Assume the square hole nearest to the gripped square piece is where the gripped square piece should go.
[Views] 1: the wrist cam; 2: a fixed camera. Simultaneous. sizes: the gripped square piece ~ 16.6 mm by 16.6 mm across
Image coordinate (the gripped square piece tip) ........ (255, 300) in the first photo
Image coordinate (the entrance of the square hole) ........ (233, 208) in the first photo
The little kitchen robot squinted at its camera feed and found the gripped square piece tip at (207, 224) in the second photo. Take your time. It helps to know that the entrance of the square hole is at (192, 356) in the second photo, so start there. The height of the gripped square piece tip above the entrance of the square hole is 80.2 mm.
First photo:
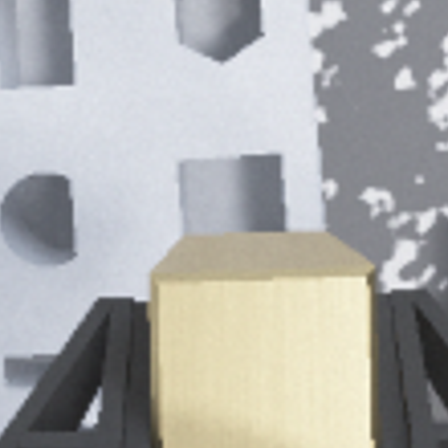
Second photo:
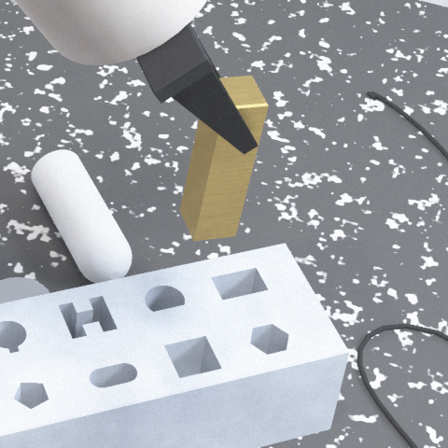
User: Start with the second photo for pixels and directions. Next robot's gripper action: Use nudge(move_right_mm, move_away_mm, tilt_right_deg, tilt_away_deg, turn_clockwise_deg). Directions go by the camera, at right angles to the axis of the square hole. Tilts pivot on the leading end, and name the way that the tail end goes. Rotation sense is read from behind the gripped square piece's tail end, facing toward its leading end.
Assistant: nudge(1.5, 4.9, -4, -1, -3)
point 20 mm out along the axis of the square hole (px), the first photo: (231, 220)
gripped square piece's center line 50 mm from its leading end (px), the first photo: (262, 356)
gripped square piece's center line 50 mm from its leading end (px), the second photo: (231, 121)
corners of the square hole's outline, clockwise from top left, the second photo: (163, 345), (205, 335), (222, 368), (179, 378)
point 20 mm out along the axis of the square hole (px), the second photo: (197, 324)
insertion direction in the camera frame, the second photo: [-0.08, 0.72, 0.69]
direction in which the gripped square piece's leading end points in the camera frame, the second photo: [-0.15, 0.72, 0.68]
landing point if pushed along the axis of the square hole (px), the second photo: (188, 365)
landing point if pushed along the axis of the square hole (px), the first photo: (255, 226)

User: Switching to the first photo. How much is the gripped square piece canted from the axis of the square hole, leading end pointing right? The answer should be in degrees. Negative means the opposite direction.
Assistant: -1
